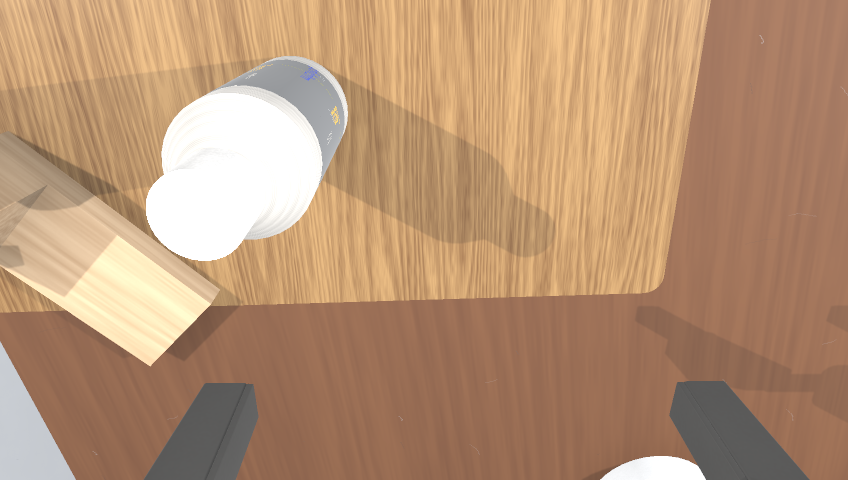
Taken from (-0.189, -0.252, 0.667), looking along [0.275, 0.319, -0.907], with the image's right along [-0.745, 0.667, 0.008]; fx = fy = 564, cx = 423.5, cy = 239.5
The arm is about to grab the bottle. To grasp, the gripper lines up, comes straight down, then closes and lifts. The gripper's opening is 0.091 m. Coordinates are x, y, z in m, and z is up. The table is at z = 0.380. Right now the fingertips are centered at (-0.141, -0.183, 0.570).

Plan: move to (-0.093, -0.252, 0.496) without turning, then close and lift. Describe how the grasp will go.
It's held firmly, and lifts cleanly.

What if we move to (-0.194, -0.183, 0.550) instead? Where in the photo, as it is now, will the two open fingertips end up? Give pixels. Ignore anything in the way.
(439, 212) and (844, 212)

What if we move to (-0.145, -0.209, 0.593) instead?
(117, 387) and (671, 385)

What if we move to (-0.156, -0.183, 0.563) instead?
(312, 341) and (722, 340)
